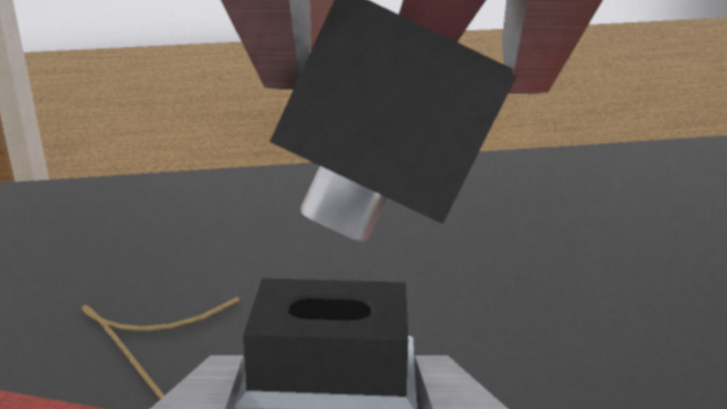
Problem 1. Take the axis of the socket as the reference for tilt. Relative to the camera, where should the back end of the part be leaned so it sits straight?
Toward the camera
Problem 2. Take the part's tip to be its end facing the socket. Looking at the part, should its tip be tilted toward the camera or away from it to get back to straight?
away
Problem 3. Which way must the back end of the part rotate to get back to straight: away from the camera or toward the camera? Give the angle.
Toward the camera, 12°
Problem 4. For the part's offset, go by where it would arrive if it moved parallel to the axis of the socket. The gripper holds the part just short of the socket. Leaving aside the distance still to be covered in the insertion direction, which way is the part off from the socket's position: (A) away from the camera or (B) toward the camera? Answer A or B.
A
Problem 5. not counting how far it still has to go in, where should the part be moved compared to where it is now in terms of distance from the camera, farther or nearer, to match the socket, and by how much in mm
nearer, 2.8 mm
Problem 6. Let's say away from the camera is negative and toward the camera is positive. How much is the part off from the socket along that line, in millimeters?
-2.8 mm
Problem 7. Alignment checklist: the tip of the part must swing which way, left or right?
right
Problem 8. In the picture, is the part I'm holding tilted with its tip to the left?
Yes
